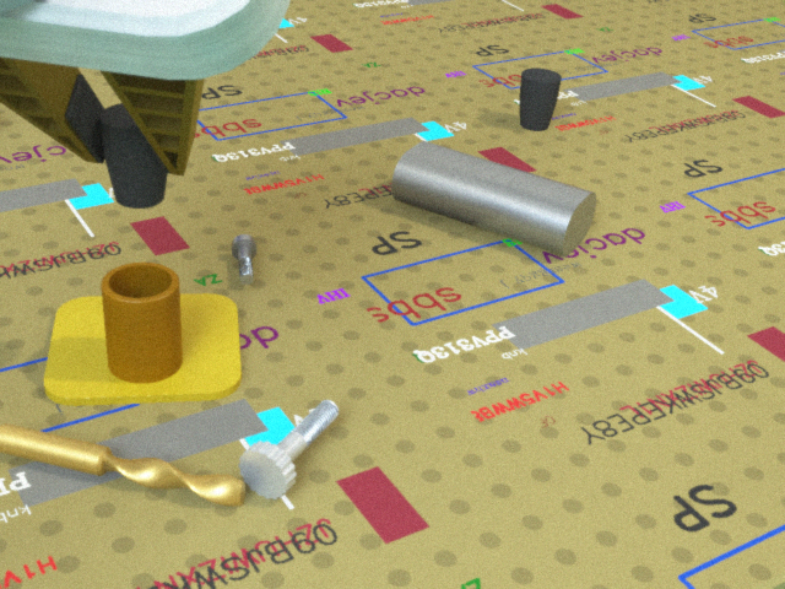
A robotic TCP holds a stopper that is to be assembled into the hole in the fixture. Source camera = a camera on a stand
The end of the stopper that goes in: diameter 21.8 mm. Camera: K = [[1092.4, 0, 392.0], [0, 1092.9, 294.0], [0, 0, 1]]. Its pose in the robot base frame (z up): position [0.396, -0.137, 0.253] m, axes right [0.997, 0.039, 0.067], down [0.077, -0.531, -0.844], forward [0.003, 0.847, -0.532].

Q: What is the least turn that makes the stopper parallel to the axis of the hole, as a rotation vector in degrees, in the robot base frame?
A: [0, 0, 0]

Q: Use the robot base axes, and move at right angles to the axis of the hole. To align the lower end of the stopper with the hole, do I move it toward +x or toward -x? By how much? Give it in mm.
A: -x, 0.6 mm

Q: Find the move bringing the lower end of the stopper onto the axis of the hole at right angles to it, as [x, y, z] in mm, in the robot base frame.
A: [-0.6, -4.5, 0.0]

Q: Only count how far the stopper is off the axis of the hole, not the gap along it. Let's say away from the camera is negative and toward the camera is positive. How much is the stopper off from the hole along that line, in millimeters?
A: -4.2 mm

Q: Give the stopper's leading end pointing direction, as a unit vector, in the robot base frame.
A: [0.00, 0.00, -1.00]

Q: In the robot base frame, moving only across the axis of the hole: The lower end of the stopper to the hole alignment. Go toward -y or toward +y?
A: -y

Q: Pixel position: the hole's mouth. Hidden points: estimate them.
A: (140, 281)

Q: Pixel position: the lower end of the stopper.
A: (140, 197)

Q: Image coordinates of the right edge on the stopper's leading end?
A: (164, 196)

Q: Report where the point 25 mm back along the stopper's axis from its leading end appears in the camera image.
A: (135, 131)

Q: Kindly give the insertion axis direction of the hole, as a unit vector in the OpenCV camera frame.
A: [-0.07, 0.84, 0.53]

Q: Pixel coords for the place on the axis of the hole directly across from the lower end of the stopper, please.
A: (135, 203)

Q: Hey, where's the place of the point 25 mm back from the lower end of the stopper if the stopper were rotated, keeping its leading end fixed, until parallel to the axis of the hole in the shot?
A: (135, 131)
